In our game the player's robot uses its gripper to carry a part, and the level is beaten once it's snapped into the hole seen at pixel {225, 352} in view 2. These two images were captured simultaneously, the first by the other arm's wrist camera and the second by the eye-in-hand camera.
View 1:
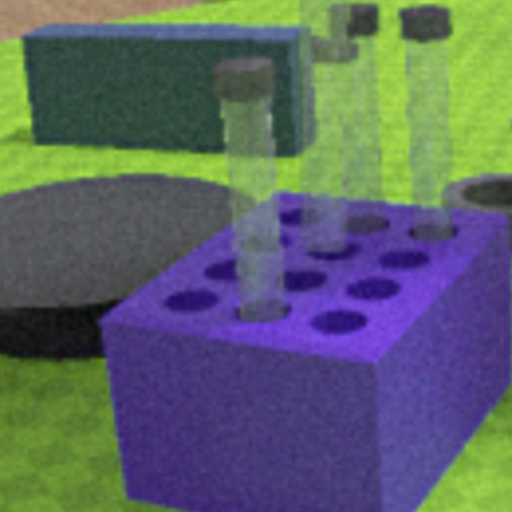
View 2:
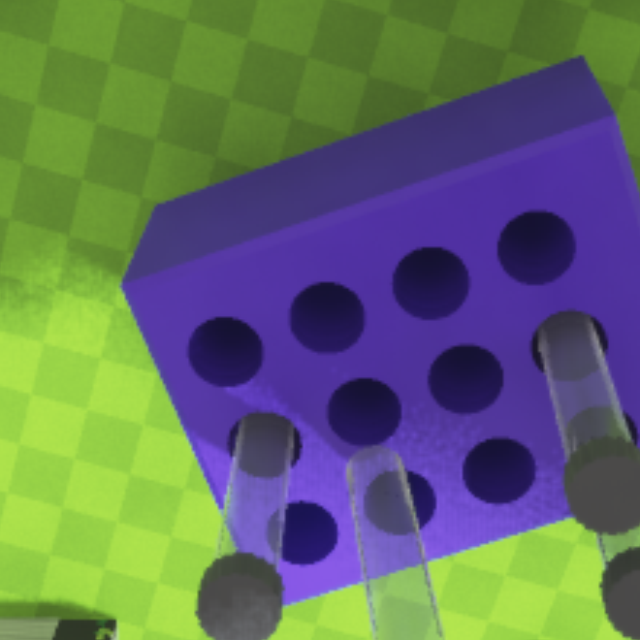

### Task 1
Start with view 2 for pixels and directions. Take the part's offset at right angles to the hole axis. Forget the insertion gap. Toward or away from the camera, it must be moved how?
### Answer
Toward the camera

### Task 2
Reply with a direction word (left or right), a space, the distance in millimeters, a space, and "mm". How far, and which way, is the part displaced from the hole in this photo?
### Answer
right 24.6 mm

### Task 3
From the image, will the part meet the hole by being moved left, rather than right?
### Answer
Yes

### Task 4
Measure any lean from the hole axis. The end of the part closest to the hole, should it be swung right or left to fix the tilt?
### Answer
It should be swung right.

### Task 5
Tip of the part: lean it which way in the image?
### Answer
Right

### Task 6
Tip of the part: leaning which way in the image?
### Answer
Left
